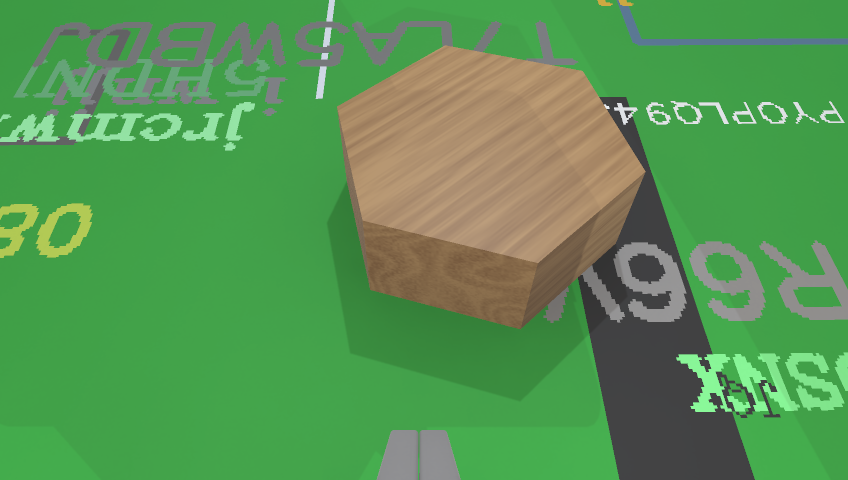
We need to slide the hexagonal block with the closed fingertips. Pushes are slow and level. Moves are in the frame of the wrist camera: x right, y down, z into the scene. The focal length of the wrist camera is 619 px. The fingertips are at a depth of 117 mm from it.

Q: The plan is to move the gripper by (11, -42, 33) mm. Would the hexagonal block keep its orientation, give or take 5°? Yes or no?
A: Yes
